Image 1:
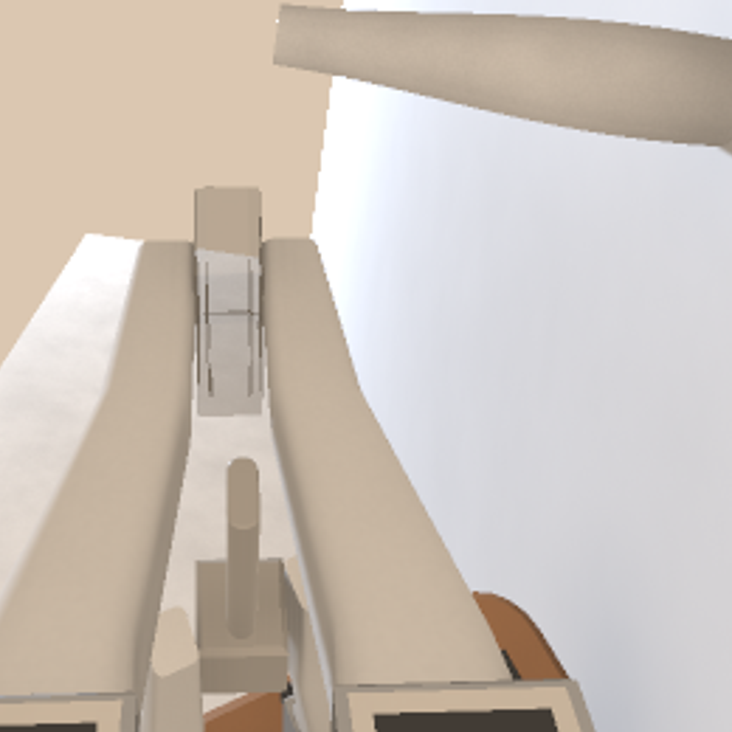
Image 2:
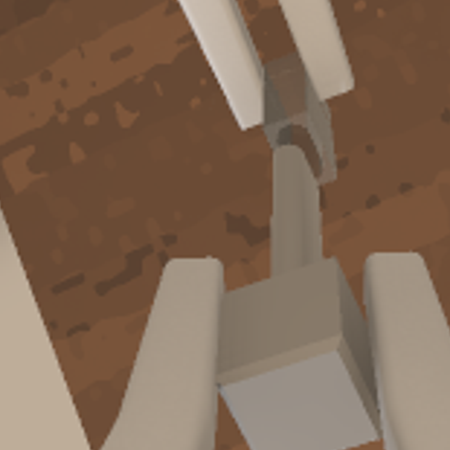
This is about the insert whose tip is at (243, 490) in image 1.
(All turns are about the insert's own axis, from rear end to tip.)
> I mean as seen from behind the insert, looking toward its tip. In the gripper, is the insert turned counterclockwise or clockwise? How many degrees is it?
counterclockwise, 20.3°

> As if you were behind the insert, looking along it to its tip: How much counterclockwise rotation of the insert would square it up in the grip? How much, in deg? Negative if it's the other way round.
-20.3

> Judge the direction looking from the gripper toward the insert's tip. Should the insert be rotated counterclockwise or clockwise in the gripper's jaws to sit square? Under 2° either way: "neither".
clockwise
